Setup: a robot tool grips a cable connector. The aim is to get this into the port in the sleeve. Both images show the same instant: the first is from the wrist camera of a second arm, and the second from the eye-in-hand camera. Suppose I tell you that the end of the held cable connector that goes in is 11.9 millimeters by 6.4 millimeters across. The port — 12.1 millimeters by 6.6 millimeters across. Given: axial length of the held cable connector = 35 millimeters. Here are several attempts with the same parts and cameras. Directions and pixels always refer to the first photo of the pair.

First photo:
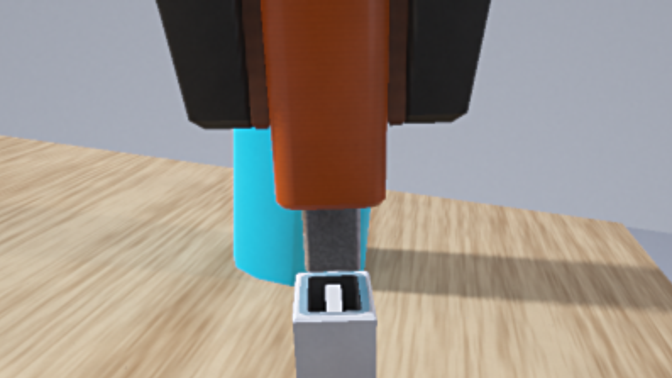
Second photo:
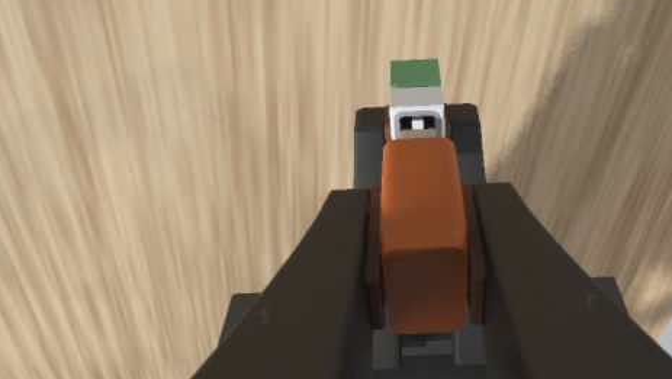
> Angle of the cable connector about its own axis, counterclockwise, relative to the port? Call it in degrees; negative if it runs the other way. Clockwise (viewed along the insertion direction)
0
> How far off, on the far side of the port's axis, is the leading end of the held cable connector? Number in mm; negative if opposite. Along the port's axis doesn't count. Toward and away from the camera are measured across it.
0.0
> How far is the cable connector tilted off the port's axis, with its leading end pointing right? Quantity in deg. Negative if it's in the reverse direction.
0
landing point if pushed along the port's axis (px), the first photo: x=333, y=292

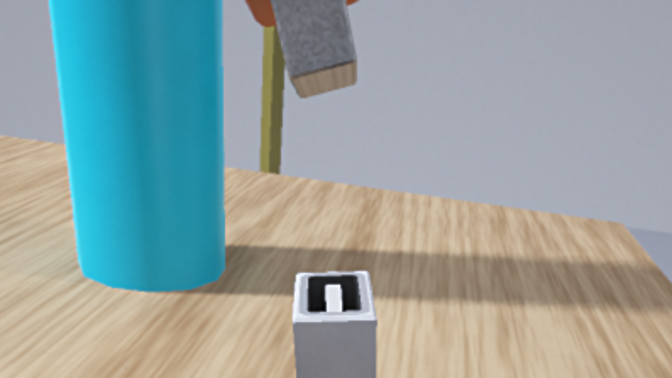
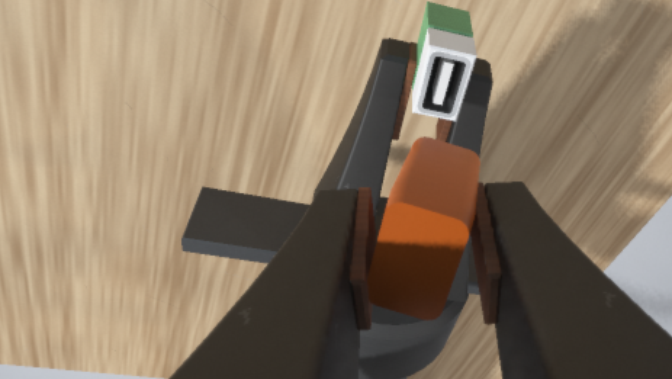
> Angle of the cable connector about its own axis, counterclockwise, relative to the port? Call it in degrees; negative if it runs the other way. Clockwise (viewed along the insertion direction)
-1
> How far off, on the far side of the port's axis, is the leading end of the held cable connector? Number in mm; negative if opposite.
-5.1
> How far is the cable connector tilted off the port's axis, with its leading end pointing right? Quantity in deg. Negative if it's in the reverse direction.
12
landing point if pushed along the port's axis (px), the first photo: x=333, y=309

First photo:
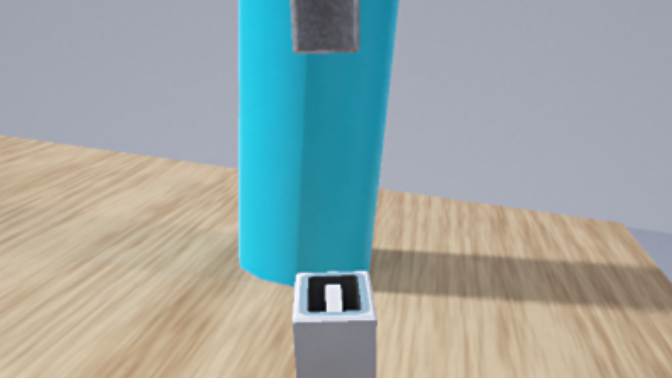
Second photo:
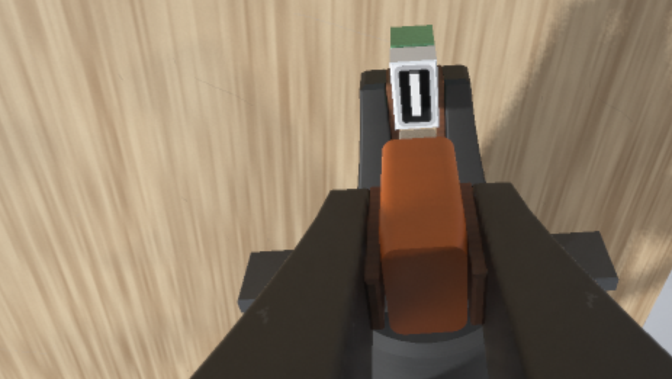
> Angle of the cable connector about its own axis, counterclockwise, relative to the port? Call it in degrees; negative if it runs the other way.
0
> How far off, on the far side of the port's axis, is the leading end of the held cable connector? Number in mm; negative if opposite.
0.0
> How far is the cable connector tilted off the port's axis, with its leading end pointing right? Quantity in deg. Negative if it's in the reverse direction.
0
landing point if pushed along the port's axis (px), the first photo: x=333, y=292

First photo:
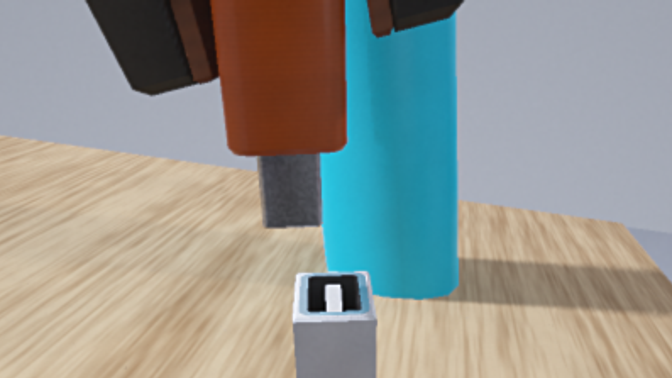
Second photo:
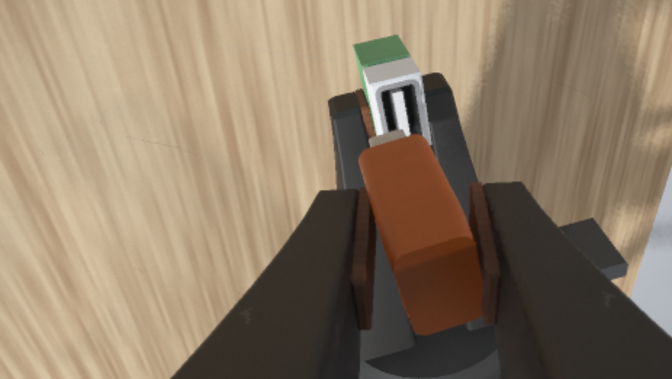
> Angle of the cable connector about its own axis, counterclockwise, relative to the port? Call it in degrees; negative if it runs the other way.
3
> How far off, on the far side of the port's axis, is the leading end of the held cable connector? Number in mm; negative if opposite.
-2.6
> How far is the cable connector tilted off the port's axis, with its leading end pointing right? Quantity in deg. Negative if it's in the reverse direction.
0
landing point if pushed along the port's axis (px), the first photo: x=297, y=302

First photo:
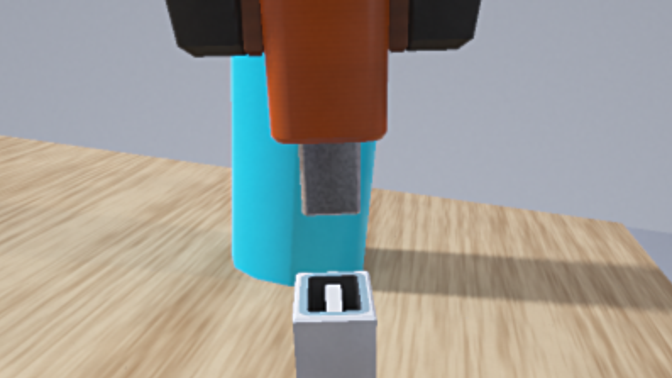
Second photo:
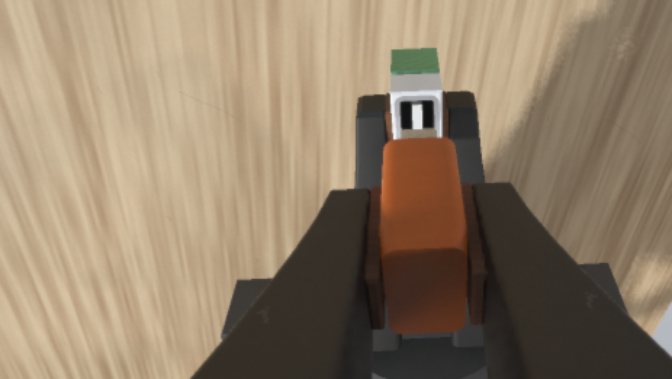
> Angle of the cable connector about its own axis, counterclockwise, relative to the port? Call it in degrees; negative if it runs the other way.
0
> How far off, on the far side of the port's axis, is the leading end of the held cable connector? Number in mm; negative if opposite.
0.1
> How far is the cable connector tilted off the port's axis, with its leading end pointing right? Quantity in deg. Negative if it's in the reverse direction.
0
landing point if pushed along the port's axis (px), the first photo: x=333, y=292
